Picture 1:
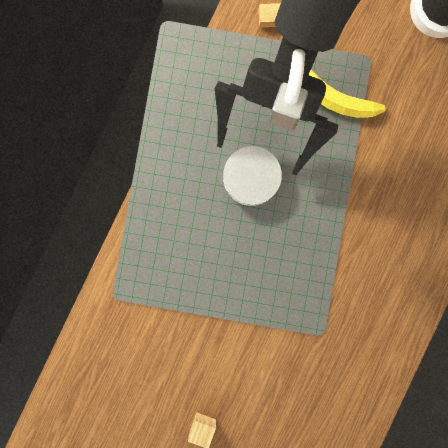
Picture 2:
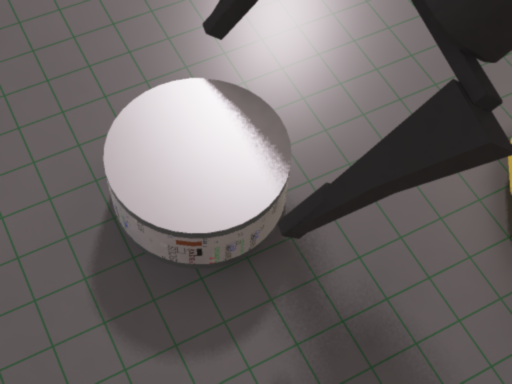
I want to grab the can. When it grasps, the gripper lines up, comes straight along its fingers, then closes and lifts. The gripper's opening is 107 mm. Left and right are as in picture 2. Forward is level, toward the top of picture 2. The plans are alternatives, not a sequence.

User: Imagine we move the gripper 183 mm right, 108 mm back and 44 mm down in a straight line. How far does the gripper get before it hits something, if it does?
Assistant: About 162 mm

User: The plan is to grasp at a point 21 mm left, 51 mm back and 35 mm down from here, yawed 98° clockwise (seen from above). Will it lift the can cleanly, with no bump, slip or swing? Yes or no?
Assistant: No

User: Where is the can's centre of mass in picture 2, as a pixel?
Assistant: (199, 171)

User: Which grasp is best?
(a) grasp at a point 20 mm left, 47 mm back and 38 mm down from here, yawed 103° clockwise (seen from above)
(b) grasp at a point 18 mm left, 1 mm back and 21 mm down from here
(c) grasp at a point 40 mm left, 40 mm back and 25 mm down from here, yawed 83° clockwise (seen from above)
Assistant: (b)

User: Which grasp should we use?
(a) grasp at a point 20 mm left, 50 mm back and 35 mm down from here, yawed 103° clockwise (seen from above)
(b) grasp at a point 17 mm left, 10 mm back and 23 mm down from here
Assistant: (b)
